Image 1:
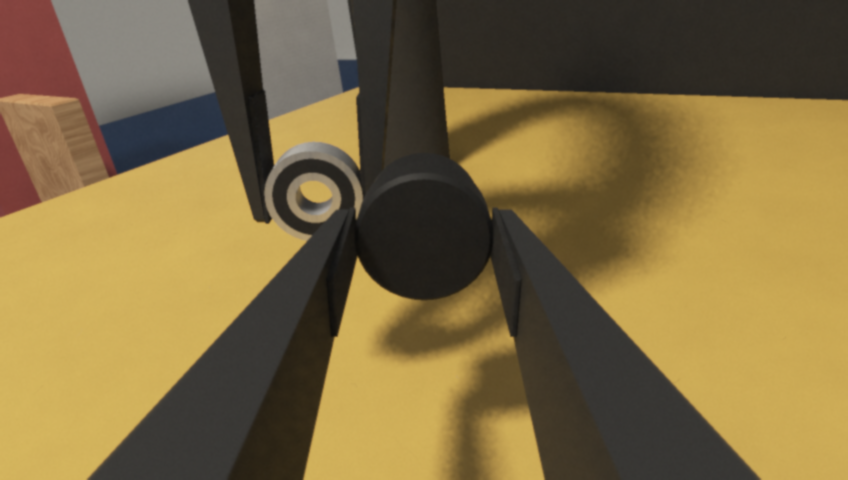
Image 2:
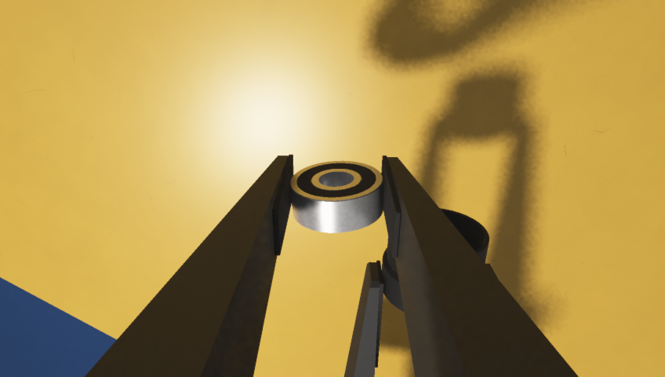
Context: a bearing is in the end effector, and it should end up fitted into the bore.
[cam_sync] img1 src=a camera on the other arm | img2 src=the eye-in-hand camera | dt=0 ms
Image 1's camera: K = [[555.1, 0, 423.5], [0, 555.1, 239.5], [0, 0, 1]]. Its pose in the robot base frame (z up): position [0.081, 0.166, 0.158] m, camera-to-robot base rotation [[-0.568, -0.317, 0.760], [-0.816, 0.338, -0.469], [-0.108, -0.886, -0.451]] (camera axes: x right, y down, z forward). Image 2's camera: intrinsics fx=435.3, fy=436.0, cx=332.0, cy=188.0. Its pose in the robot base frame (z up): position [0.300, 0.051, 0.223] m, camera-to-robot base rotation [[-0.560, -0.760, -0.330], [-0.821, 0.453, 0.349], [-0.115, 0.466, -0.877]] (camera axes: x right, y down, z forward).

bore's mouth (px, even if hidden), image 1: [423, 207]
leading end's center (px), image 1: [314, 198]
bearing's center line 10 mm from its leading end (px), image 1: [317, 187]
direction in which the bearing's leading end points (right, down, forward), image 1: [0.07, 0.43, -0.90]
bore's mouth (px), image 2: [438, 230]
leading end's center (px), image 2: [337, 208]
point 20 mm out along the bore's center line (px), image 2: [444, 179]
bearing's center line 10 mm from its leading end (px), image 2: [336, 182]
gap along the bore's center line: 0.008 m
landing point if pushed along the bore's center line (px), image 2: [337, 229]
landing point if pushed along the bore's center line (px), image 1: [309, 207]
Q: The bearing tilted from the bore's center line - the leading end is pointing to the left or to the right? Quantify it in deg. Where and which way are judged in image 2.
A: right, 4°
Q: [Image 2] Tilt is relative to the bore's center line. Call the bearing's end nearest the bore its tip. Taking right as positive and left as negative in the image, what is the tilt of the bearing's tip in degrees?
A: 4°
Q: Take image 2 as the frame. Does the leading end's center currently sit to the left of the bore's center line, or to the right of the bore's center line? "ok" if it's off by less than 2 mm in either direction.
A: left
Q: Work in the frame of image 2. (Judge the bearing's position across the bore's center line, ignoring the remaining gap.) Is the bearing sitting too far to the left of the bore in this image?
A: Yes
